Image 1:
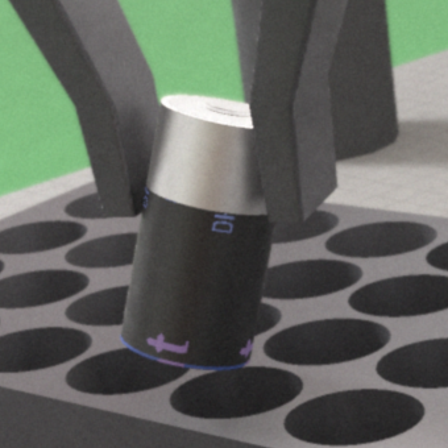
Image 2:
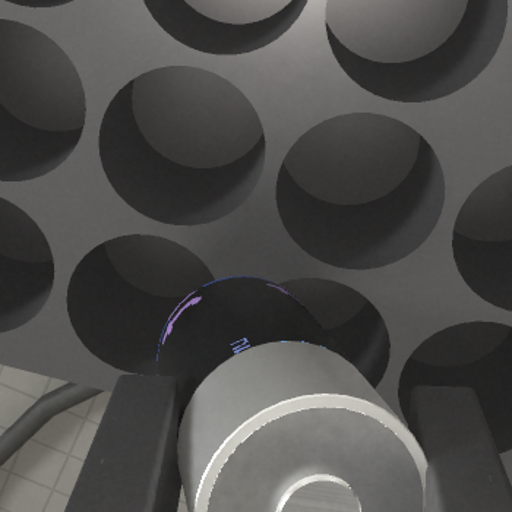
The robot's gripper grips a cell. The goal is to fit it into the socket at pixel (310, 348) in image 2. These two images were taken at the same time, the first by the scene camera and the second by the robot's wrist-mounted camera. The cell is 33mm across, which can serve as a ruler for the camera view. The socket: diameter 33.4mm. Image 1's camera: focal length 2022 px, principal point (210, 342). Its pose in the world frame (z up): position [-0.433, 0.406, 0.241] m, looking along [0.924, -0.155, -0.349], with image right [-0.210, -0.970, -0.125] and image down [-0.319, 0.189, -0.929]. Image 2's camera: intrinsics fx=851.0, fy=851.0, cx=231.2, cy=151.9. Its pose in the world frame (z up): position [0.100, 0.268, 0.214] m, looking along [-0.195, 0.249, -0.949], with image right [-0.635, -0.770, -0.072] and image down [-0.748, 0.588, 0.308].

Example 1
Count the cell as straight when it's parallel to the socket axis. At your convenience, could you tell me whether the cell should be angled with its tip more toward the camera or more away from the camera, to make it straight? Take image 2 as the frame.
Toward
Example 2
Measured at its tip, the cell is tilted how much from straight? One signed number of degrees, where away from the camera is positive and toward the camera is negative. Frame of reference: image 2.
+11.9°
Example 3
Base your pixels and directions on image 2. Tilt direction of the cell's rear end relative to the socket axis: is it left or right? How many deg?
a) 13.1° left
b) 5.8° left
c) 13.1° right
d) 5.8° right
c
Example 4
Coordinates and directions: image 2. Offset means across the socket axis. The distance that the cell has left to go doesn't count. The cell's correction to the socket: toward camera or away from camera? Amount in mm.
Away from camera, 3 mm.
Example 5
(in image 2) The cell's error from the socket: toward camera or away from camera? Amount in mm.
Toward camera, 3 mm.
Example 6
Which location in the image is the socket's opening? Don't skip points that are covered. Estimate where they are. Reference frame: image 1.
(236, 391)
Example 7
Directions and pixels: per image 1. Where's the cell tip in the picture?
(185, 349)
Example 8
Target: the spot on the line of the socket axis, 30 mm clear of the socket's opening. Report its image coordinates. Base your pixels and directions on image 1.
(221, 277)
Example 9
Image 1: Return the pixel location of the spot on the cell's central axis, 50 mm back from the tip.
(220, 155)
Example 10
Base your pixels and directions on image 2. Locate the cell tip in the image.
(238, 354)
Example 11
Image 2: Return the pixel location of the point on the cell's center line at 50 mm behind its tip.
(297, 474)
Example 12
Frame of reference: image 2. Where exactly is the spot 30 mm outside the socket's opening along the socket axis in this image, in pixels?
(313, 437)
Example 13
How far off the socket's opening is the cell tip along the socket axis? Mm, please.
9 mm
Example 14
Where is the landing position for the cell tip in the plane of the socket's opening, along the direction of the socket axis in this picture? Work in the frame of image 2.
(241, 332)
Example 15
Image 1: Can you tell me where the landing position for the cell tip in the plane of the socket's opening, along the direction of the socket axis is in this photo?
(190, 382)
